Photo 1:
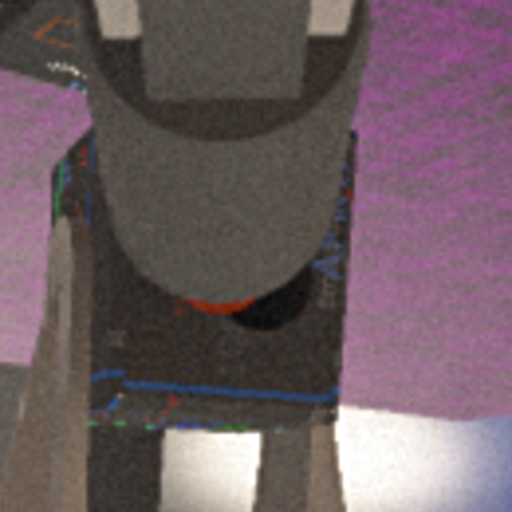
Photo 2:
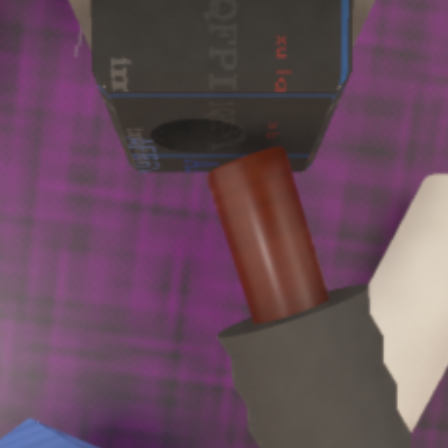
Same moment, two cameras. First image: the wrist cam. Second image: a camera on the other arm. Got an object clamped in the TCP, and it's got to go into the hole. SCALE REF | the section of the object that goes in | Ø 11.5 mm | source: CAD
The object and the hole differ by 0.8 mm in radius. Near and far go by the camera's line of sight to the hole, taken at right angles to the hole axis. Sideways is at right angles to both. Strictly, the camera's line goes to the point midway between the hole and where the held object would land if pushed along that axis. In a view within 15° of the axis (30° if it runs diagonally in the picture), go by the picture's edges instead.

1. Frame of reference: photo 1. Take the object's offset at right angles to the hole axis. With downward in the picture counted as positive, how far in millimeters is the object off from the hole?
-2.8 mm
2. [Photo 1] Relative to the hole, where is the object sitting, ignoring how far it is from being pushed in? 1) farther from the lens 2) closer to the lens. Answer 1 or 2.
2
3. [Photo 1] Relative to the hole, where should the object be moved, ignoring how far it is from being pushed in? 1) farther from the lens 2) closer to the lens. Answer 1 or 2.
1
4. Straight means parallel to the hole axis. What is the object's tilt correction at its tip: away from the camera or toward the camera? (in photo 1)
The tip needs 13° toward the camera.
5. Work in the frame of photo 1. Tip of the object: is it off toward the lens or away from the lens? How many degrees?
Away from the lens, 13°
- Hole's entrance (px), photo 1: (262, 273)
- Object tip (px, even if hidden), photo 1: (220, 264)
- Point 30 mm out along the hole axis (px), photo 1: (370, 228)
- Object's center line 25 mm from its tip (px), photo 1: (221, 172)
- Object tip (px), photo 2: (244, 161)
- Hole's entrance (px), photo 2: (198, 136)
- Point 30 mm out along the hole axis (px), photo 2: (198, 356)
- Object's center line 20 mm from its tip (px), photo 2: (288, 300)
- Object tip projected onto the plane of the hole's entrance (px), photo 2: (244, 136)
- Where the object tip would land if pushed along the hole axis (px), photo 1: (211, 269)
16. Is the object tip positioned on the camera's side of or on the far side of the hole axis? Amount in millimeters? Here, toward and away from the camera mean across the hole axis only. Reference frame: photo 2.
0.0 mm
